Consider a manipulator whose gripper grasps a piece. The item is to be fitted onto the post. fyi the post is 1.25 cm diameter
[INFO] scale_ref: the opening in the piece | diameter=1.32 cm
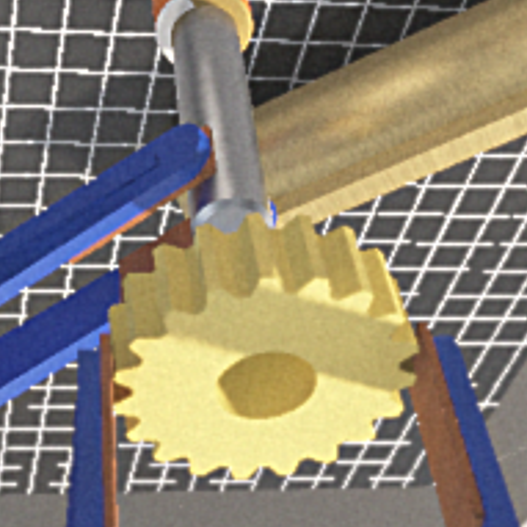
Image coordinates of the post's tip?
[233, 233]

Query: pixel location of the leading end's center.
[252, 321]

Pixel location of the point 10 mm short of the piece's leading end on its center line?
[264, 377]

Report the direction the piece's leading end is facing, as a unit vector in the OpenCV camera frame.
[-0.06, -0.68, 0.73]

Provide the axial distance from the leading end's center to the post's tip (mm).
23.8 mm

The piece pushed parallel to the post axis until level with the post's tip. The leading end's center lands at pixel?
[234, 205]

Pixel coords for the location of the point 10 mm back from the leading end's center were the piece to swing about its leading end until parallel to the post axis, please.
[260, 377]

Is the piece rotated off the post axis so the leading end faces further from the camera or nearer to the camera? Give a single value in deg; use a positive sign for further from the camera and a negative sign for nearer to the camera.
-1

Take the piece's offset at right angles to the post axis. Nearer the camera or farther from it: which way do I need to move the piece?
Farther from it.

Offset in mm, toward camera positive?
5.4 mm

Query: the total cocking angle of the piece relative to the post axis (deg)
3°
